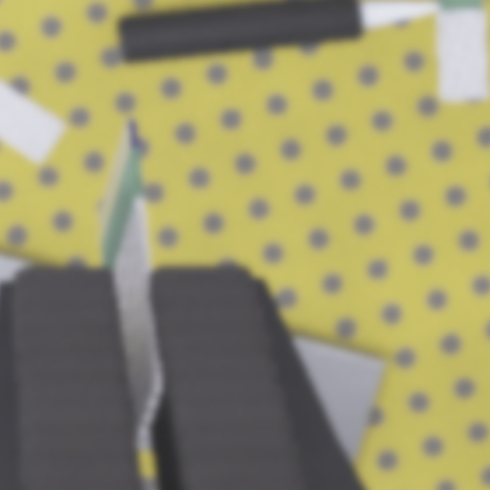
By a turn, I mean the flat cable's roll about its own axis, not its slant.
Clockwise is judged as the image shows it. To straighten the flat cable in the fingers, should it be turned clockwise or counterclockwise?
counterclockwise
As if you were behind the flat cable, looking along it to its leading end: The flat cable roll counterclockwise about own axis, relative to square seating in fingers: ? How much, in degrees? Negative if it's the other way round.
-13
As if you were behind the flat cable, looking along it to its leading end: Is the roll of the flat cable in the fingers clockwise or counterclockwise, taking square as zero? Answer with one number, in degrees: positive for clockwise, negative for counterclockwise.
13
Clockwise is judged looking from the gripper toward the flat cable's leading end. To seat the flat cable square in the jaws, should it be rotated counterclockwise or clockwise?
counterclockwise
